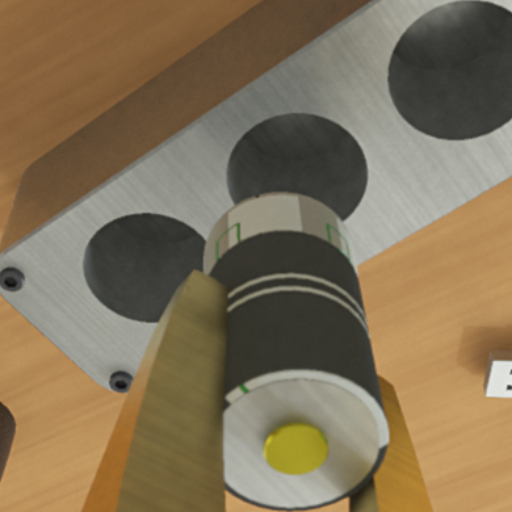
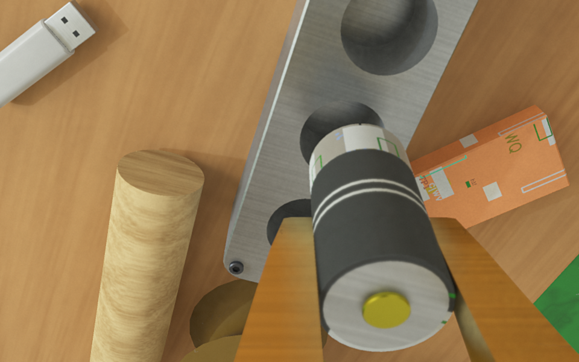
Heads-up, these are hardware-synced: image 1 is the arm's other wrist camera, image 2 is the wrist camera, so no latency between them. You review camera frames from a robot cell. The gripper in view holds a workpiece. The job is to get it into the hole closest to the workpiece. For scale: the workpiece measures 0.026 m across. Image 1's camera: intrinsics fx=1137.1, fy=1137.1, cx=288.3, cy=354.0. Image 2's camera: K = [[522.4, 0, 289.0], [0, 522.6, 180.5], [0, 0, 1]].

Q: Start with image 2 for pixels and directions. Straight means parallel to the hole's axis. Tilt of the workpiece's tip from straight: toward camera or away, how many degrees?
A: Toward, 3°

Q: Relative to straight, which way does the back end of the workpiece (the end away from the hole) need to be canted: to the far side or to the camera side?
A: Camera side

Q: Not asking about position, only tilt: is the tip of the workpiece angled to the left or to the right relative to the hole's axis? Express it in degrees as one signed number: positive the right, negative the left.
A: 1

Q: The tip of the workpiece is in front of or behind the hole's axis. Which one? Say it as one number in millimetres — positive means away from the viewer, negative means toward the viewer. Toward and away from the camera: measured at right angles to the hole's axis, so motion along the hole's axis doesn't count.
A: -3.3

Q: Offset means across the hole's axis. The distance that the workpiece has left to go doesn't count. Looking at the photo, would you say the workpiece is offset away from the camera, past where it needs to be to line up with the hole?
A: No

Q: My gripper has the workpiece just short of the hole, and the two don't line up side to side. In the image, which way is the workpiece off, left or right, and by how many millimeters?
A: Right, 2.6 mm

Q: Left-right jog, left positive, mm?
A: 2.6 mm
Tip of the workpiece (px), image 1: (278, 257)
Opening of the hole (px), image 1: (297, 177)
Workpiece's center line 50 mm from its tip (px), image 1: (295, 446)
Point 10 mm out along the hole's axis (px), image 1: (298, 205)
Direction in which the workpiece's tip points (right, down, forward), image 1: [-0.06, -0.59, 0.80]
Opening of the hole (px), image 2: (342, 141)
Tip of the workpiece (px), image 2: (357, 166)
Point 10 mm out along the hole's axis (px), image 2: (345, 155)
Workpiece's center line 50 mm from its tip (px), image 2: (385, 308)
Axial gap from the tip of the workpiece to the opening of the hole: 23.6 mm
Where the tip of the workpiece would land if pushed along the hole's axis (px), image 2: (349, 129)
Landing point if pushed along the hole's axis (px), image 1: (277, 187)

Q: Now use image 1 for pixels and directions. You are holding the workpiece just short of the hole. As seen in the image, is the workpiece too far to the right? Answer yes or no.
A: No
